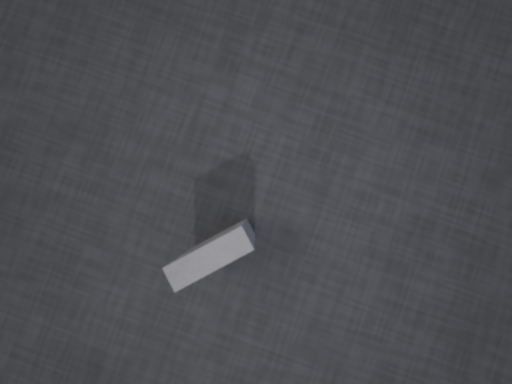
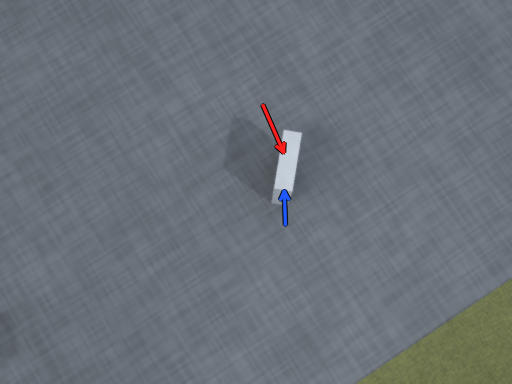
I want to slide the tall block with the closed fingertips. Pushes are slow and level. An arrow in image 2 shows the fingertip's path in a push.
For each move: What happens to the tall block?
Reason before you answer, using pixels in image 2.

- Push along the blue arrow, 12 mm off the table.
Center of mass: [285, 170]
Path: [285, 224] to [284, 191]
The line of the push goes through the center of mass.
That leaves almost no lever to turn it.
Answer: It slides along with almost no turn.
